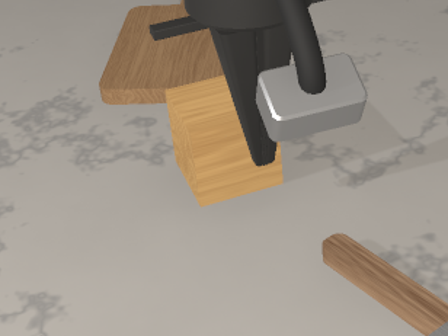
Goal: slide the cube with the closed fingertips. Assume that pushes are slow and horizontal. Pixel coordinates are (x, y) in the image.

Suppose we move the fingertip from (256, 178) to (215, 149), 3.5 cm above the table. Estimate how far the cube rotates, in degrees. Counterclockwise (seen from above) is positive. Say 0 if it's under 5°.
-8
